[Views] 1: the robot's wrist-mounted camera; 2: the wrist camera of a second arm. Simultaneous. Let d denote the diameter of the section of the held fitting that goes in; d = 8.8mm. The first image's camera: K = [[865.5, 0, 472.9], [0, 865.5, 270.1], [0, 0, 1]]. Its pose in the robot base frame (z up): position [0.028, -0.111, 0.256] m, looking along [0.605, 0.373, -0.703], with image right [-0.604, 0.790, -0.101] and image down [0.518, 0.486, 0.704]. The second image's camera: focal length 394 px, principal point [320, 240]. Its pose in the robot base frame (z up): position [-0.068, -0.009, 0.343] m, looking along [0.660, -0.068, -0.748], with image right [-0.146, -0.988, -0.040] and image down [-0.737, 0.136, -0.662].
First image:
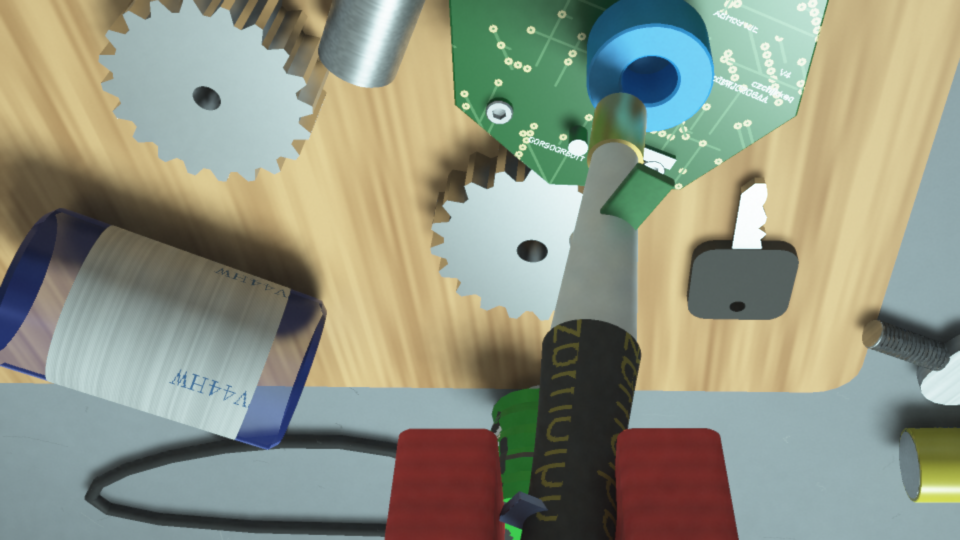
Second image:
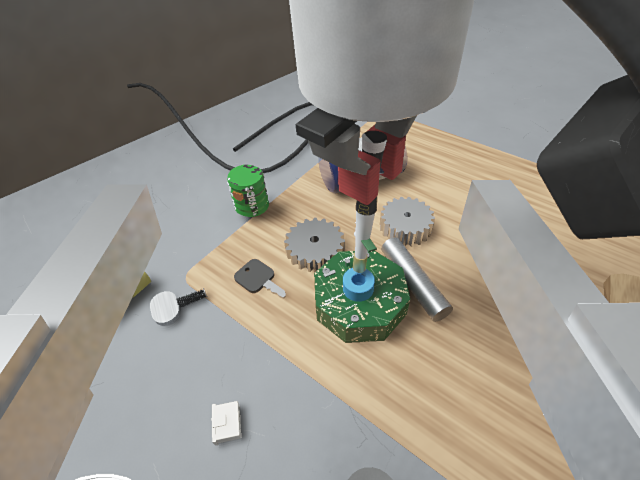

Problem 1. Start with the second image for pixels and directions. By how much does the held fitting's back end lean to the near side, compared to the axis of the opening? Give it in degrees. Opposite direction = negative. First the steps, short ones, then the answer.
If it were straight, the held fitting would be seen about 37° from end-on
It's seen about 42° from end-on
Its back end leans 42 - 37 = 5° to the far side, so its tip points to the near side
Final answer: -5

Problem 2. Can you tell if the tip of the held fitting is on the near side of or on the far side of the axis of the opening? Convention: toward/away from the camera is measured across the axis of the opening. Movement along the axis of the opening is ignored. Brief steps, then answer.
The second image: tip at [359, 268], opening at [358, 279]
The first image: tip at [620, 113], opening at [649, 81]
Let g be the gap along the axis, d the offset away from the second image's camera, and s the offset to the right in the second image
s ≈ -0.1 mm
In the second image it looks 7.3 mm out along the axis: 0.59 g + 0.81 d = 7.3
In the first image it looks -5.1 mm across the axis (right is positive): -0.9 d - 0.44 s = -5.1
Solving: g = 4.5 mm, d = 5.7 mm
Final answer: Far side

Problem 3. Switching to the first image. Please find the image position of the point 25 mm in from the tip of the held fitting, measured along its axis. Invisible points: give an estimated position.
[608, 212]

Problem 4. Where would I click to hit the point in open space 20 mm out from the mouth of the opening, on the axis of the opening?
[655, 154]

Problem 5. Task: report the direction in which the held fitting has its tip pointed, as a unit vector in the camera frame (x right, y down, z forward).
[0.19, -0.71, 0.68]

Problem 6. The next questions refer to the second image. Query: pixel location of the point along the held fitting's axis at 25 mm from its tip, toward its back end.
[362, 241]

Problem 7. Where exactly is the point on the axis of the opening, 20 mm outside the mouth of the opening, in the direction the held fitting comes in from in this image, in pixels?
[359, 260]

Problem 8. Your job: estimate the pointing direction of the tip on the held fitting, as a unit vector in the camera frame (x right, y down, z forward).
[-0.01, 0.72, 0.70]

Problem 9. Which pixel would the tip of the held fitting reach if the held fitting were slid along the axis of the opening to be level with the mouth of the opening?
[359, 272]

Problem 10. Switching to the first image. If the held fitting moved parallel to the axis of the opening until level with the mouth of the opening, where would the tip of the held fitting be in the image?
[620, 98]

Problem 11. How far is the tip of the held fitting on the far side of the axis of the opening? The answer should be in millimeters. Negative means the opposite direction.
+2.8

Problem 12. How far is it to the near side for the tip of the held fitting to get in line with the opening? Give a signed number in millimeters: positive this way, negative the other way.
+2.8
